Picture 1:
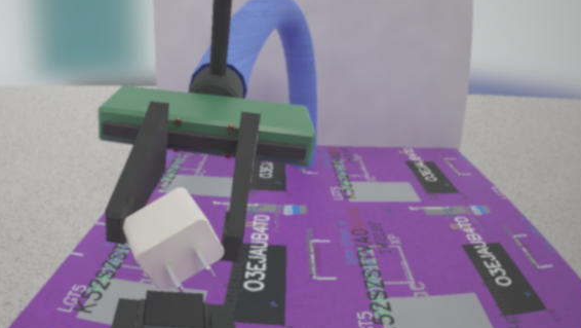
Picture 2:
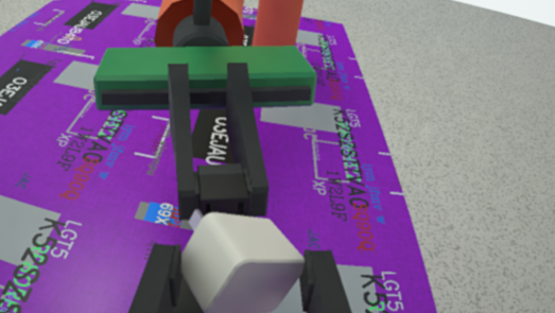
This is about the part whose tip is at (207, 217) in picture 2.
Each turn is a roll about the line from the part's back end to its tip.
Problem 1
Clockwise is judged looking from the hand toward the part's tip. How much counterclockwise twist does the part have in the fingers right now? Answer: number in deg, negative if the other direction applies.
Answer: -29
